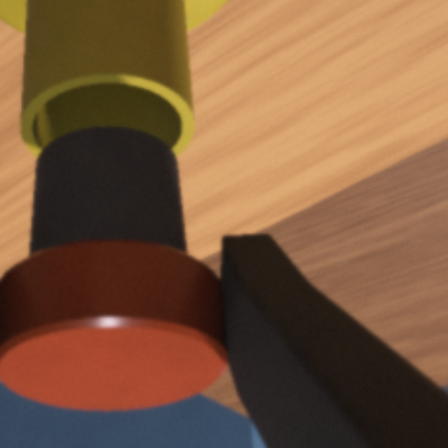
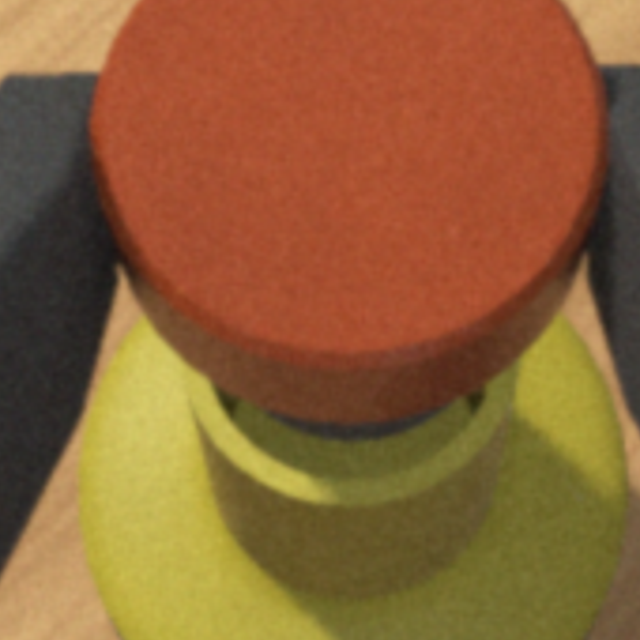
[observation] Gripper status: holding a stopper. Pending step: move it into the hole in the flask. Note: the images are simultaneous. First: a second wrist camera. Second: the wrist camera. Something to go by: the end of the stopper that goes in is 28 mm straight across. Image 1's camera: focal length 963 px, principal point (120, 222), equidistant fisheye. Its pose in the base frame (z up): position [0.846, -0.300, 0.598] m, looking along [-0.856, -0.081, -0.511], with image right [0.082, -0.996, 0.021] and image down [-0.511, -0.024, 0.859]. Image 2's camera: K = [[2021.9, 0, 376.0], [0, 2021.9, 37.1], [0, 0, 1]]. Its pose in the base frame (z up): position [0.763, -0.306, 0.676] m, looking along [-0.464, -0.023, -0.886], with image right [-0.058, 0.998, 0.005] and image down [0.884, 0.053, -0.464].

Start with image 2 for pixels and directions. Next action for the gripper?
It's lined up and straight, so push it straight in.

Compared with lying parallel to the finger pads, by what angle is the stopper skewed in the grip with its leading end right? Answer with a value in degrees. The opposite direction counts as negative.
0
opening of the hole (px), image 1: (107, 130)
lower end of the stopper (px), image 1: (106, 168)
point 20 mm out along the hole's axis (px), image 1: (108, 220)
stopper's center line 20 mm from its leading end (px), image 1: (108, 263)
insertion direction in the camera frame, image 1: [-0.02, -0.86, 0.51]
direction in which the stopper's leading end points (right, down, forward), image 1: [-0.02, -0.86, 0.51]
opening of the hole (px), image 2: (350, 334)
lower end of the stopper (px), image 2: (352, 302)
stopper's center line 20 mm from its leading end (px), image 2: (351, 220)
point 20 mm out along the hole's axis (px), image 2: (349, 259)
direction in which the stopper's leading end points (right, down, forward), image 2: [0.00, 0.46, 0.89]
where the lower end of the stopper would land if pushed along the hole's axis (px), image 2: (353, 334)
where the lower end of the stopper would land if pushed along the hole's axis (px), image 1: (106, 130)
